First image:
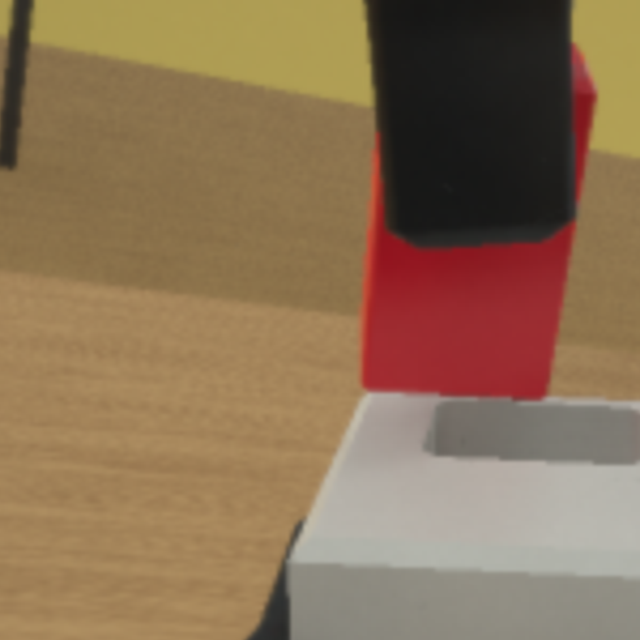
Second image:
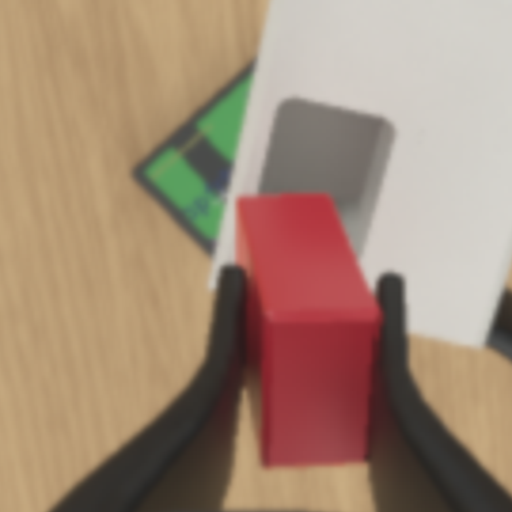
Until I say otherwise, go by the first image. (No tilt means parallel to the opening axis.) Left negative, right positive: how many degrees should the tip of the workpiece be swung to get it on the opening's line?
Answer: 6°
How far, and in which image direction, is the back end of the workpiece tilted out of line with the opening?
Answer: 6° to the right
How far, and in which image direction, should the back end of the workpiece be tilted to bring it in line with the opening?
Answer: 6° to the left
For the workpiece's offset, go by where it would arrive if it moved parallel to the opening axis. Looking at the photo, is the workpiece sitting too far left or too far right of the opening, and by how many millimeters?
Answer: Too far left, 8.9 mm
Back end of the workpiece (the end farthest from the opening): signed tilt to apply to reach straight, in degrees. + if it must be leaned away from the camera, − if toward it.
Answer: 10°
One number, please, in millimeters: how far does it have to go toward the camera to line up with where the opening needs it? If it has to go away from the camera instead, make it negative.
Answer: +3.6 mm
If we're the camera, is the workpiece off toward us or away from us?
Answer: away from us
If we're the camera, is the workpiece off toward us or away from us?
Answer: away from us
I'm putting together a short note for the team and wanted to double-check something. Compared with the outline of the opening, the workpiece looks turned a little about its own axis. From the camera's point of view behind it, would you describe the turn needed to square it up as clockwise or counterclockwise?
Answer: Clockwise
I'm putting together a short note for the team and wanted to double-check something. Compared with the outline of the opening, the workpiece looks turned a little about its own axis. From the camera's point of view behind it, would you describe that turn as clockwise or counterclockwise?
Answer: Counterclockwise
